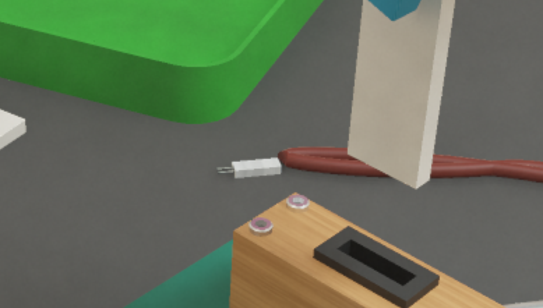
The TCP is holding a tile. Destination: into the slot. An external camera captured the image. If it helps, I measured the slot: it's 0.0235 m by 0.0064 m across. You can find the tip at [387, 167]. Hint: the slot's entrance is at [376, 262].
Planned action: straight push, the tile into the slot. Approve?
Yes. It's lined up and straight, so push it straight in.
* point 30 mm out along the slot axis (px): [387, 173]
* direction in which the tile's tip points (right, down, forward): [-0.09, 0.83, 0.55]
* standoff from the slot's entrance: 32 mm
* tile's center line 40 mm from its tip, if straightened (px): [404, 35]
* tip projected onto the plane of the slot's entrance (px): [375, 262]
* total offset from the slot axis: 0 mm
